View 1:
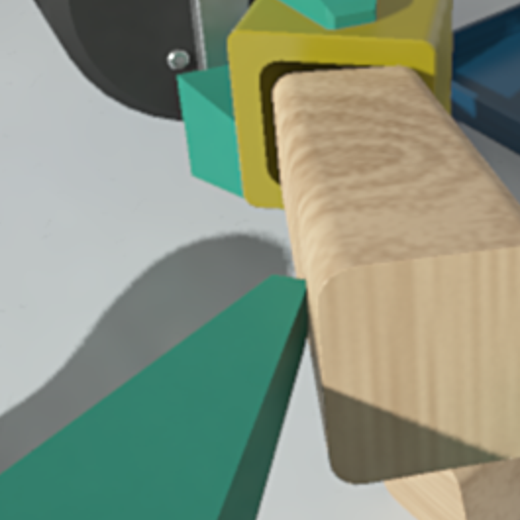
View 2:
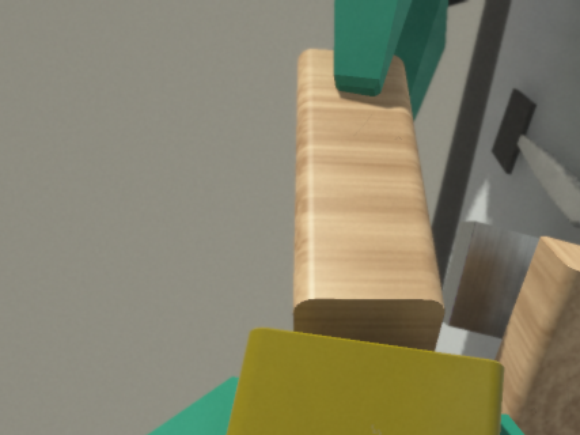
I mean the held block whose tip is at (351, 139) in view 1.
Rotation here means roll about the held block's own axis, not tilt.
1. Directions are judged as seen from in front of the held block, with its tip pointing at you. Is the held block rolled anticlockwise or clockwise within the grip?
Clockwise
